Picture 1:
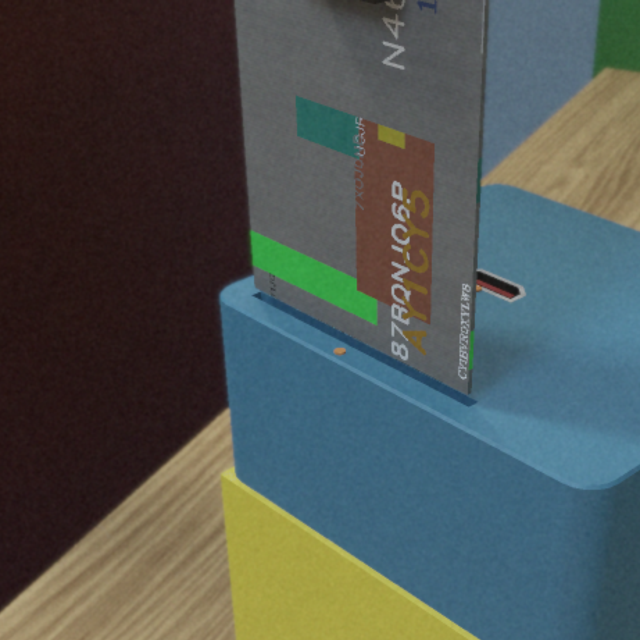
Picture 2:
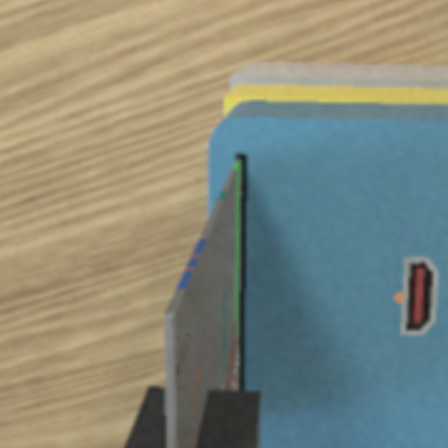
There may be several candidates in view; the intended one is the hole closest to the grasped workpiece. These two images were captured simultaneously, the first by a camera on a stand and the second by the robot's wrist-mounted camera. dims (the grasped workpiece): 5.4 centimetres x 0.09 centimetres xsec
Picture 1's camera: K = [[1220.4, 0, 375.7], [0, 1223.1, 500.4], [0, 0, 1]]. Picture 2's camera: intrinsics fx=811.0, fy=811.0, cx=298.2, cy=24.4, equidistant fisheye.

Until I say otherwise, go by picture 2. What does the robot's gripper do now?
It's lined up and straight, so push it straight in.
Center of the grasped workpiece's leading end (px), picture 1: (355, 337)
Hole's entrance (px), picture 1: (356, 344)
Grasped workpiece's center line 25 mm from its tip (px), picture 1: (352, 199)
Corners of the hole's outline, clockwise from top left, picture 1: (251, 295), (261, 291), (478, 401), (468, 406)
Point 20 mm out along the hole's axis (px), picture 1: (355, 237)
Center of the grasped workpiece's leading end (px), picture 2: (237, 297)
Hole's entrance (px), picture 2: (239, 294)
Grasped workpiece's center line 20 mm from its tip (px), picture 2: (229, 334)
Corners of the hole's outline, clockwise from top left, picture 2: (235, 153), (247, 154), (244, 420), (233, 420)
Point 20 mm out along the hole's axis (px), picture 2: (232, 330)
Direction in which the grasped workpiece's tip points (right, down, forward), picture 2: [-0.01, 0.01, 1.00]
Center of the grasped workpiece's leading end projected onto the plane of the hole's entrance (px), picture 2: (237, 294)
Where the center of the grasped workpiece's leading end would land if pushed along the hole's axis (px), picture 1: (355, 345)
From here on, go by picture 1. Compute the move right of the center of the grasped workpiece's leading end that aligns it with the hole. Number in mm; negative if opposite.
0.3
